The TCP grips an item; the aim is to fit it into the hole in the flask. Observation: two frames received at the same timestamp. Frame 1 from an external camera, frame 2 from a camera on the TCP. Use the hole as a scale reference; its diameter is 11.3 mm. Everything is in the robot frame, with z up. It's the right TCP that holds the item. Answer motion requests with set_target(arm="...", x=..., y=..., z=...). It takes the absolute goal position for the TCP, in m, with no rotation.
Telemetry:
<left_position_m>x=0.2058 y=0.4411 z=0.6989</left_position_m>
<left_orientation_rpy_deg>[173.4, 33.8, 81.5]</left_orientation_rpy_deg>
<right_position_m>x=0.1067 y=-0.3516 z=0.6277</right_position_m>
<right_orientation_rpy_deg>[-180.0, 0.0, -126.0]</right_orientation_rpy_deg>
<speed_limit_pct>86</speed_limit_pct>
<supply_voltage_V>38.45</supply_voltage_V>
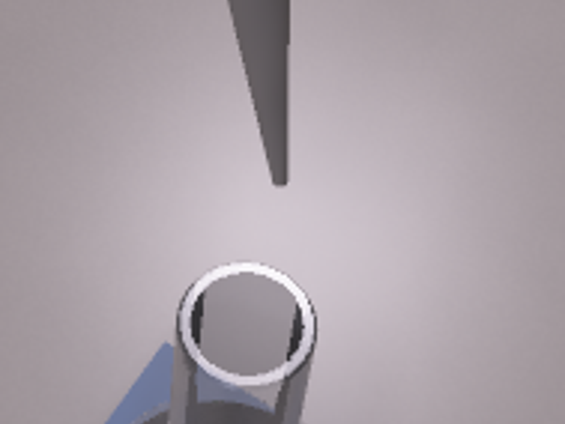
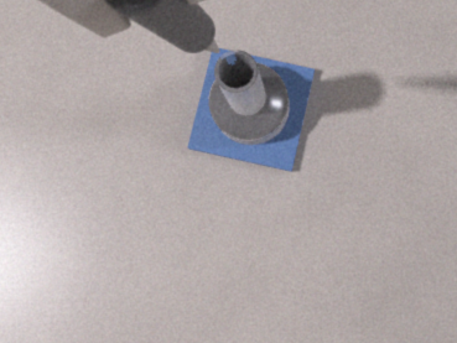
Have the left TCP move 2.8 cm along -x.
set_target(arm="left", x=0.1778, y=0.4411, z=0.6989)

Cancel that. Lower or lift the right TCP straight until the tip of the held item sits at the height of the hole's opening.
set_target(arm="right", x=0.1067, y=-0.3516, z=0.6040)
